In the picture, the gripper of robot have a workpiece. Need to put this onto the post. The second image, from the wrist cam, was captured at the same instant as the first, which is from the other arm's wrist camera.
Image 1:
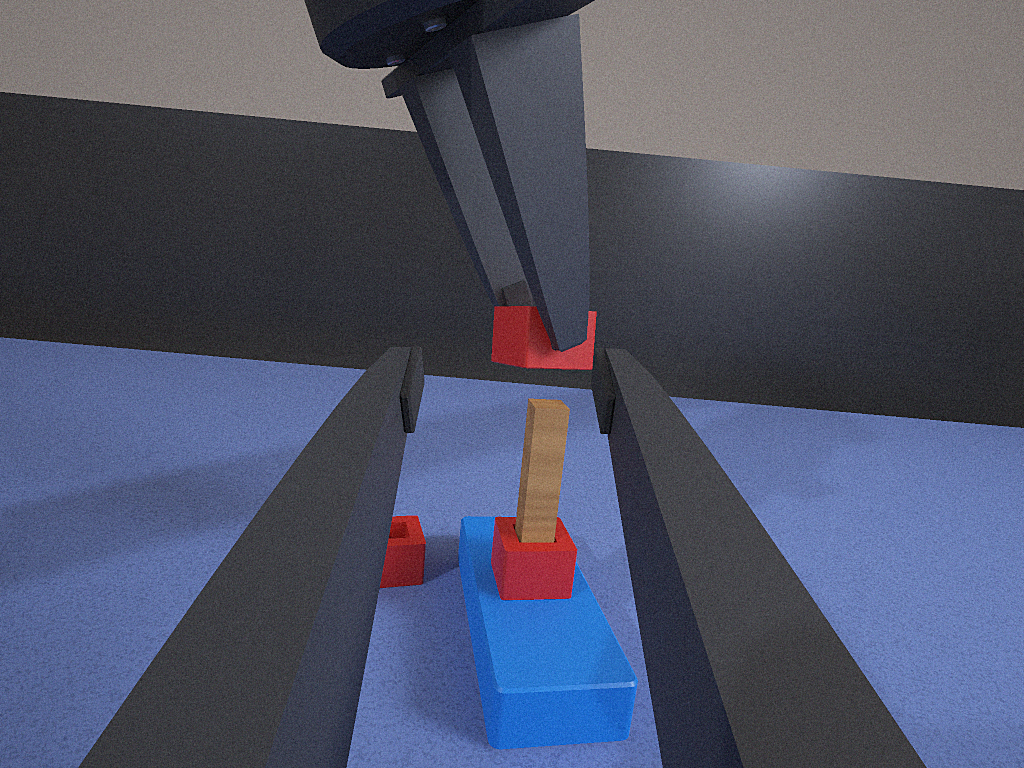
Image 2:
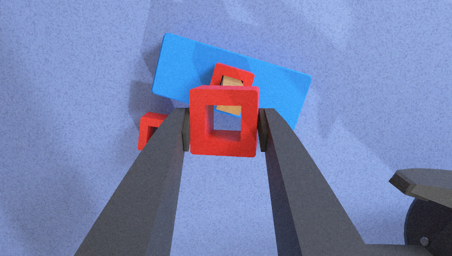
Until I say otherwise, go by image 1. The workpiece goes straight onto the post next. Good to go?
Not yet. Tilt the workpiece's tail end 2° right and 8° towards the camera, pivoting on its leading end. Twist it 16° clockwise, as seen from its tail end. Move the workpiece 3.8 mm right and 1.0 mm away from the camera. Then slide it straight on.
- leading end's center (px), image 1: (540, 365)
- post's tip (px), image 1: (548, 403)
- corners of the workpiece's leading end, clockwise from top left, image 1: (490, 361), (553, 363), (593, 370), (524, 368)
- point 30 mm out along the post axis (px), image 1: (558, 309)
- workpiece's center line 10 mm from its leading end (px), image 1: (542, 333)
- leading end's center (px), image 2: (229, 114)
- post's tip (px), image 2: (231, 100)
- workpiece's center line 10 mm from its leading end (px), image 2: (225, 119)
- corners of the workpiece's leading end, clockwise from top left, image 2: (200, 85), (259, 86), (257, 144), (200, 141)
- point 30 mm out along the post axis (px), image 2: (232, 114)
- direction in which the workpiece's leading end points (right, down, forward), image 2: [0.13, -0.21, 0.97]
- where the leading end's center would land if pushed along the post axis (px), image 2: (228, 109)
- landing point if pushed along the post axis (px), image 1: (536, 403)
